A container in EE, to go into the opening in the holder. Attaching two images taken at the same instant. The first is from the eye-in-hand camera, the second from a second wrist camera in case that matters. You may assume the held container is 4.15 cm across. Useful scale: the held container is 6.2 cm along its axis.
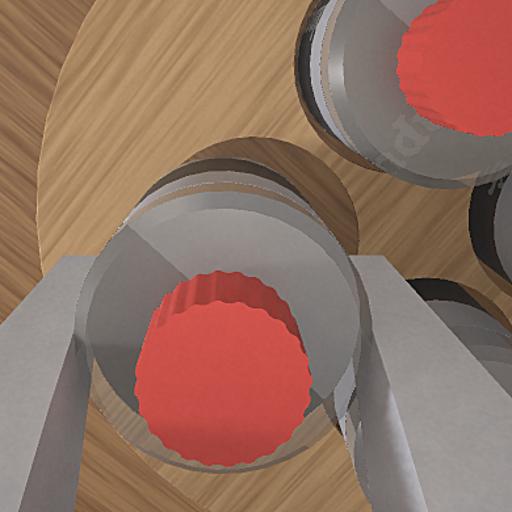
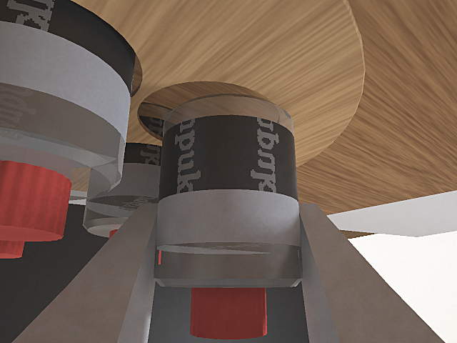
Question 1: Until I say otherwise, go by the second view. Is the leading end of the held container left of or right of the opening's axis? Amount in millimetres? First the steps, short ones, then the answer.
Leading end at (228, 123), opening at (209, 122)
Gap along the axis ≈ 1.0 mm
Pushed straight in, it lands at (228, 120)
Its miss has a component of 19.3 px right
Scale that way ≈ 3.04 px/mm
Offset = 19.3 / 3.04 = 6.3 mm
Answer: right, 6.3 mm
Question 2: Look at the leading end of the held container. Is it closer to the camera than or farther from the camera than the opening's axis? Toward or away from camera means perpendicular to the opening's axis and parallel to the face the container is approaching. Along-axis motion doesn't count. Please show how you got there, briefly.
The second view: leading end at (228, 123), opening at (209, 122)
The first view: leading end at (223, 250), opening at (252, 242)
Let g be the gap along the axis, d the offset away from the second view's camera, and s the offset to the right in the second view
s ≈ 6.4 mm
In the second view it looks 0.0 mm out along the axis: 0.88 g + 0.47 d - 0.02 s = 0.0
In the first view it looks 0.5 mm out along the axis: 0.29 g - 0.94 d - 0.19 s = 0.5
Solving: g = 1.0 mm, d = -1.5 mm
Answer: closer
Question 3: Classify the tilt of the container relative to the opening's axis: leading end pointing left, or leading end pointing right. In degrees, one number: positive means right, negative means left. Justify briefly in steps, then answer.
Leading end at (228, 123)
50 mm back along its center line: (228, 285)
If it were straight, that would be at (228, 285)
The difference has a component of 0.1 px right
At about 3.59 px/mm, that's 0.1 / 3.59 = 0.0 mm
Its rear end leans asin(0.0 / 50) = 0° that way
Answer: 0
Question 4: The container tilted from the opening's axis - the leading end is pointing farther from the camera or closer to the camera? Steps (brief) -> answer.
If it were straight, the container would be seen about 62° from end-on
It's seen about 64° from end-on
Its rear end leans 64 - 62 = 2° farther from the camera, so its leading end points closer to the camera
Answer: closer
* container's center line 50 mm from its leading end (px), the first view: (223, 343)
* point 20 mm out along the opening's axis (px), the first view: (257, 273)
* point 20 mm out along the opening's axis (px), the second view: (207, 180)
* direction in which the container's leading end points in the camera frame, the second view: [0.00, -0.95, 0.30]
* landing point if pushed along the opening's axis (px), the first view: (223, 248)
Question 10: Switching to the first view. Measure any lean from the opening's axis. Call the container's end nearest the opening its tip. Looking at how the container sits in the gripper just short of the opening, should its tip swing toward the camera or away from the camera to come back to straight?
Its tip should swing 3° toward the camera.
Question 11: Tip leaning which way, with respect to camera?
Away from the camera.
